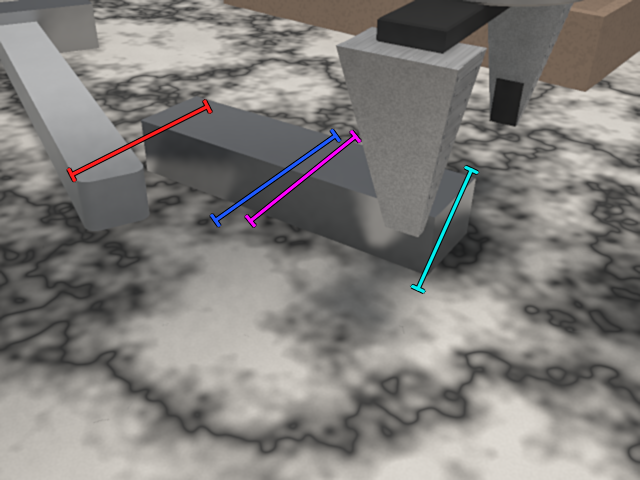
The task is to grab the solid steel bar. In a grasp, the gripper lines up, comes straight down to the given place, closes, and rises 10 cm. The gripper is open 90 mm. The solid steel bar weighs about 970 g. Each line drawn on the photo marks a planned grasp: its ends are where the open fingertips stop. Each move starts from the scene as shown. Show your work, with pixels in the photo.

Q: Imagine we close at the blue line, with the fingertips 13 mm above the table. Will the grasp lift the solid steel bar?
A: Open fingertips: (215, 220) and (335, 135)
Way in: clear.
The fingers overlap it by 12 mm from their tips.
Width at the pads: 35 mm
Once gripped, the pads press on it head-on.
Weight: about 970 g
Center of mass: (296, 174), 5 mm horizontally from the middle of where it's gripped
The pads can hold that.
Answer: Yes

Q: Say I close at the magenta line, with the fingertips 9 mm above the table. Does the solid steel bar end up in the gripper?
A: Open fingertips: (250, 220) and (355, 136)
Way in: clear.
The fingers overlap it by 16 mm from their tips.
Width at the pads: 35 mm
Once gripped, the pads press on it head-on.
Weight: about 970 g
Center of mass: (296, 174), 2 mm horizontally from the middle of where it's gripped
The pads can hold that.
Answer: Yes.
